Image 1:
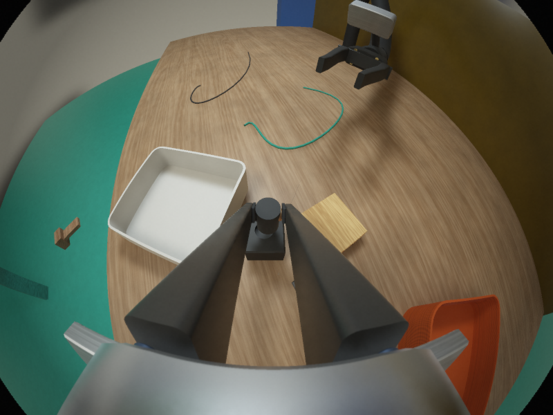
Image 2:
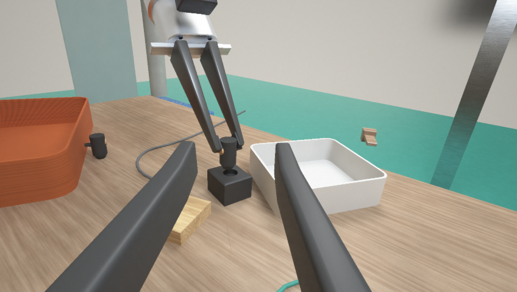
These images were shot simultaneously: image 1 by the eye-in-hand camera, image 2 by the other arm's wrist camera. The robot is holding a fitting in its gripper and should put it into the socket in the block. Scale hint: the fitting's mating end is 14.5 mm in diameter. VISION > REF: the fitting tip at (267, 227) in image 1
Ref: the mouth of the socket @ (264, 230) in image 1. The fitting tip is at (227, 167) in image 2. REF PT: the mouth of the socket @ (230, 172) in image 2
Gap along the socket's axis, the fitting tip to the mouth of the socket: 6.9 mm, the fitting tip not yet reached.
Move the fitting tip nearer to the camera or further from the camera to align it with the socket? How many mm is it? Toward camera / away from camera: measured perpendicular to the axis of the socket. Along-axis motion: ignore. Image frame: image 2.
Further, 1.3 mm
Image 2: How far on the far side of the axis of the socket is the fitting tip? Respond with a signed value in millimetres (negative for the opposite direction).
-1.3
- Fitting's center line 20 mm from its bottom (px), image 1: (267, 216)
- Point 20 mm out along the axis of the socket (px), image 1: (263, 220)
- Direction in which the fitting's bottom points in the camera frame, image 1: [-0.03, 0.48, 0.88]
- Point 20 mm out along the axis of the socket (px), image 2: (230, 156)
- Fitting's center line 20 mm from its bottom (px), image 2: (228, 150)
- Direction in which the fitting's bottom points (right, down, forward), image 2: [-0.06, 0.92, 0.40]
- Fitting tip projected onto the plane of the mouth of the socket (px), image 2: (227, 173)
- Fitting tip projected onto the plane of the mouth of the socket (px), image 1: (267, 230)
